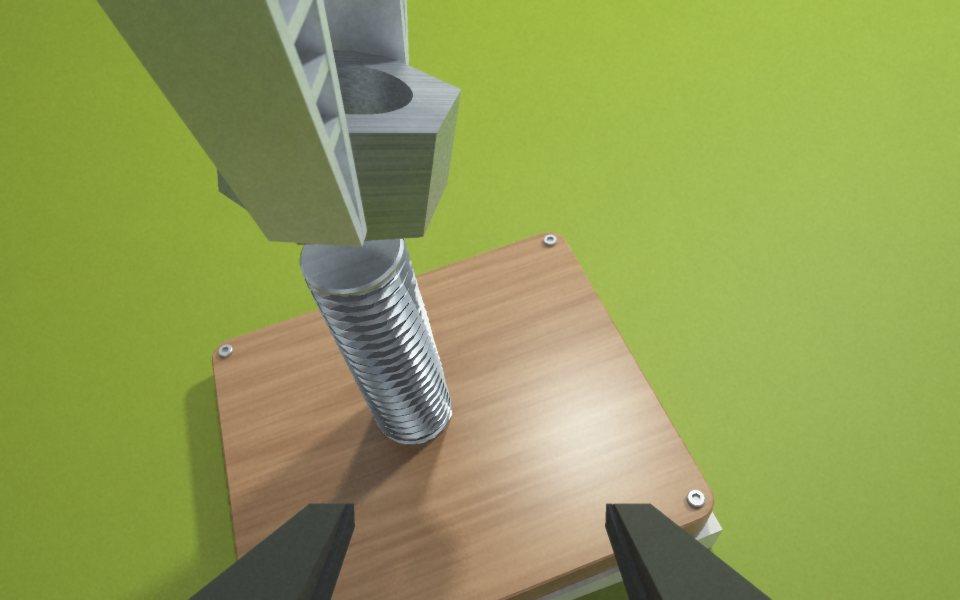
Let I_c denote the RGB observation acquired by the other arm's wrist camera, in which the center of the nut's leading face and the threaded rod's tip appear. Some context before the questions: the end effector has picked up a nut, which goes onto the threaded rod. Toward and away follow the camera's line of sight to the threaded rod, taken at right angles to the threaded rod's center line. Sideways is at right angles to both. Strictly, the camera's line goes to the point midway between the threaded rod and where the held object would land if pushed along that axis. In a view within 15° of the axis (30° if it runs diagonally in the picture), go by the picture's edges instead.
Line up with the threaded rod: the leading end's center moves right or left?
left
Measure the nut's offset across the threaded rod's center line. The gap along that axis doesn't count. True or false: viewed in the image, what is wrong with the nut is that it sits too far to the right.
True
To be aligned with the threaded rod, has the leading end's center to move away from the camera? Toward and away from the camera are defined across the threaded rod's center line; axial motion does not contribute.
yes
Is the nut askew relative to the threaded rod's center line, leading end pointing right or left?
left
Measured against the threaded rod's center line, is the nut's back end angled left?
no
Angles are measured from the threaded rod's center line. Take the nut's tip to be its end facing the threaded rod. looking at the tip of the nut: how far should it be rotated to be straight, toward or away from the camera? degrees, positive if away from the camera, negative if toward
+10.8°
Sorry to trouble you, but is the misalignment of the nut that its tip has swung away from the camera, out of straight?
No
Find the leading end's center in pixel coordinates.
x=339, y=188
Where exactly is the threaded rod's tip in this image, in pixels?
x=350, y=249
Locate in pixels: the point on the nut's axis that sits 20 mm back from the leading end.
x=344, y=88
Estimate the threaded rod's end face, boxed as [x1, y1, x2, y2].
[301, 212, 399, 289]
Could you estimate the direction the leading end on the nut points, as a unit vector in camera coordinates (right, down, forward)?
[-0.16, 0.79, 0.59]
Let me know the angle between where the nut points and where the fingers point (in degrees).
19.5°
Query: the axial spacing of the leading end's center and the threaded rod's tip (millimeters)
18 mm
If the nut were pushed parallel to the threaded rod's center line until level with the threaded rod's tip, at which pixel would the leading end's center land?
x=362, y=249
